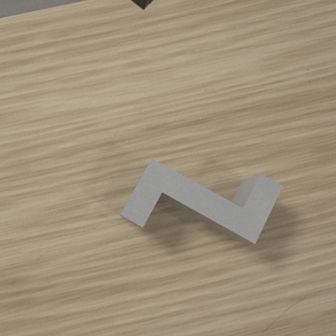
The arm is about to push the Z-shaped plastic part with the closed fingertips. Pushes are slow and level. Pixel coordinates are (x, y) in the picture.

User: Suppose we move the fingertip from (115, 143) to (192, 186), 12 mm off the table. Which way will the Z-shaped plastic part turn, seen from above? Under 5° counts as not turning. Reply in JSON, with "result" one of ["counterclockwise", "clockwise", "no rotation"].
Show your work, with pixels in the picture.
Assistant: In the picture, it goes mostly right.
The center of mass is at (196, 201).
The push's line passes above the center of mass.
Pushing right, above the center of mass, turns it clockwise.
Answer: {"result": "clockwise"}
